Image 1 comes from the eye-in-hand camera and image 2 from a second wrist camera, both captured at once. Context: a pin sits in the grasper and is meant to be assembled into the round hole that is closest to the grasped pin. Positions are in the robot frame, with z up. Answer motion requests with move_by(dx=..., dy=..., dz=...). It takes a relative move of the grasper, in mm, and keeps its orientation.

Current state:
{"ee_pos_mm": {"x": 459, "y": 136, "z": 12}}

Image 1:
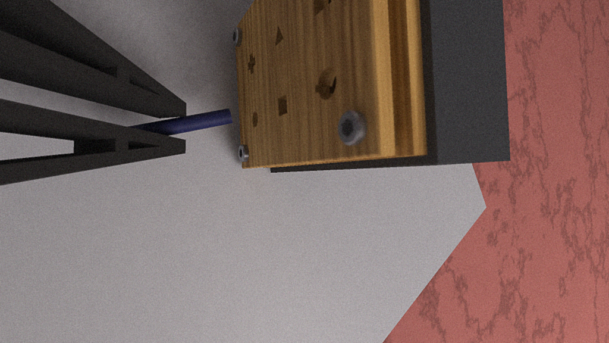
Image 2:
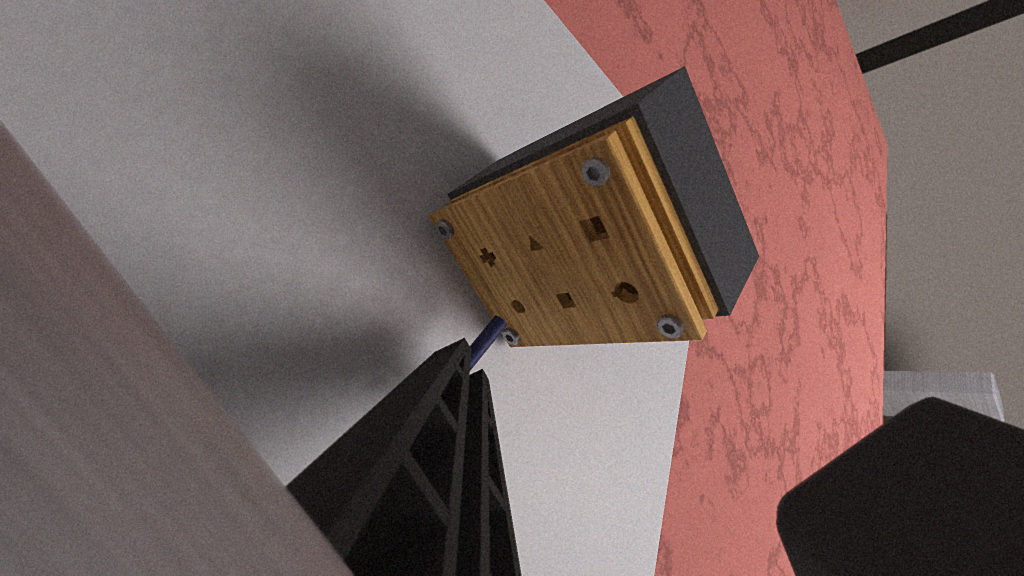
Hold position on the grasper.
move_by(dx=0, dy=0, dz=0)
